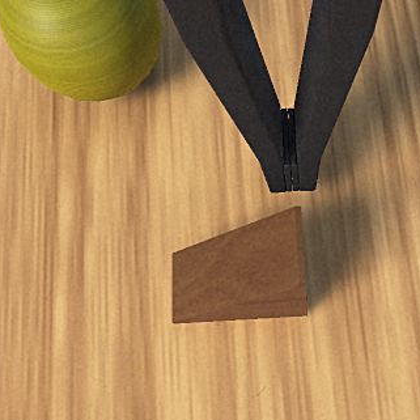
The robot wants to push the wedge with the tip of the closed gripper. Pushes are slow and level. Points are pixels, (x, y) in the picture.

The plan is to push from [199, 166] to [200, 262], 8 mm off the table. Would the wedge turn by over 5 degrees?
Yes.

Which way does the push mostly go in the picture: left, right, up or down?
down
